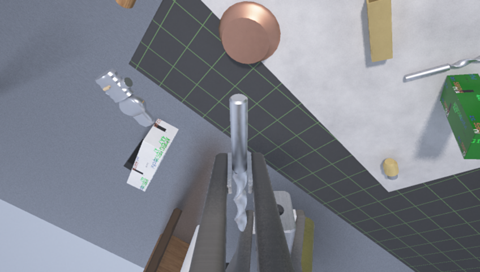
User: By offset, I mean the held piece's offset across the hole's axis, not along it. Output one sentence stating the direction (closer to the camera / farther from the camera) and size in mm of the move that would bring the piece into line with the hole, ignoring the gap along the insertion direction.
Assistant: Move it 17.6 mm farther from the camera.

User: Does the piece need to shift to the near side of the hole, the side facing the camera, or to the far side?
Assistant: far

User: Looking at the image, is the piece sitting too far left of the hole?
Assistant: Yes
